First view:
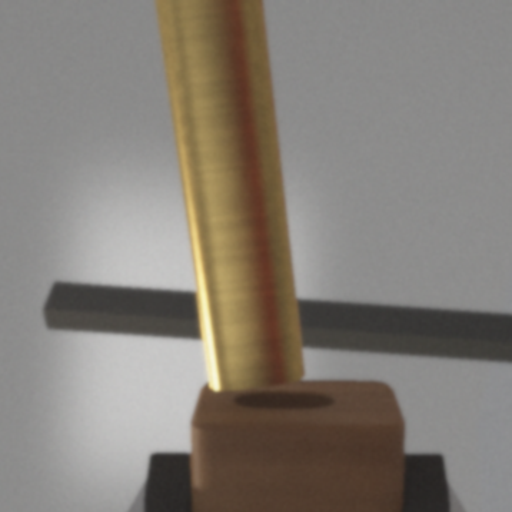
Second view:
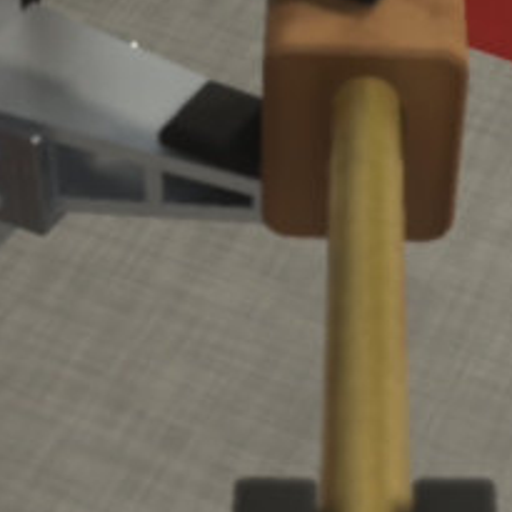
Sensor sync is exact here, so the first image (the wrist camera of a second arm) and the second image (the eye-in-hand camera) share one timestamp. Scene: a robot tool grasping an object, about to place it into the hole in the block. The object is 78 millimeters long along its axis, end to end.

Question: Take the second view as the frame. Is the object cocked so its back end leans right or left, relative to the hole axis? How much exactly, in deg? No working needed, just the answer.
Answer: Left, 0.2°
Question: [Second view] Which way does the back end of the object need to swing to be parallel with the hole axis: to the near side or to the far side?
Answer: Far side
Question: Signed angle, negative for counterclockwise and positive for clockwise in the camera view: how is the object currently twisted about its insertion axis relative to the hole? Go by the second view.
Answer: -2.0°
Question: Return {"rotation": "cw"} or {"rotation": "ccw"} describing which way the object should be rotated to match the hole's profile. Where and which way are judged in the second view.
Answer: {"rotation": "cw"}
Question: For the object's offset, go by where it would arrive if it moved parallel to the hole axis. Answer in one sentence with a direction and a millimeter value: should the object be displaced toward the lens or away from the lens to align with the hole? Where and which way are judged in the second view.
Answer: It should be displaced 3.8 mm away from the lens.
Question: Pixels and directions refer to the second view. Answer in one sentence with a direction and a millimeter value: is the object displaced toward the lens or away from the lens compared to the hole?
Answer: It is displaced 3.8 mm toward the lens.
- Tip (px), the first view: (258, 379)
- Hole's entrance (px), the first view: (284, 399)
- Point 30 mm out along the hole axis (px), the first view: (285, 180)
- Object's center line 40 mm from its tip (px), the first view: (219, 78)
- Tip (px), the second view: (365, 128)
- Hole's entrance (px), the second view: (366, 139)
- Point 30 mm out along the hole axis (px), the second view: (366, 315)
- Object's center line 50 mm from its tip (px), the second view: (364, 407)
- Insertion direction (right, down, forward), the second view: [-0.01, -0.73, 0.69]
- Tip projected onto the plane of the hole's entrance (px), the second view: (365, 113)
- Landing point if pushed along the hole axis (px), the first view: (258, 399)
